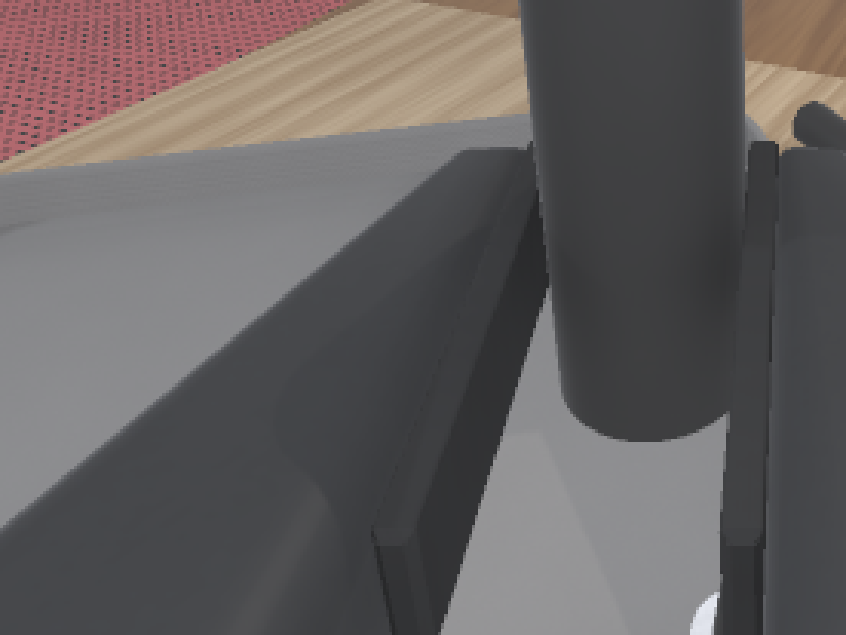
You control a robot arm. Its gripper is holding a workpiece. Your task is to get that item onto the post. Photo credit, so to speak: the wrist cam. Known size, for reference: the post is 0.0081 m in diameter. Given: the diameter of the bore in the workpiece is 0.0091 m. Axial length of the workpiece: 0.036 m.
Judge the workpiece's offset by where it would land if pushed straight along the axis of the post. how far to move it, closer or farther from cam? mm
closer, 0.7 mm

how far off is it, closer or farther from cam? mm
farther, 0.7 mm

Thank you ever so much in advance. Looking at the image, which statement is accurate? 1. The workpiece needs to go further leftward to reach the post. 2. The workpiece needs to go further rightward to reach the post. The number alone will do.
2

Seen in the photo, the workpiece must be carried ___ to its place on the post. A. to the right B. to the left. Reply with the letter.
A

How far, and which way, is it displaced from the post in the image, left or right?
4.9 mm left
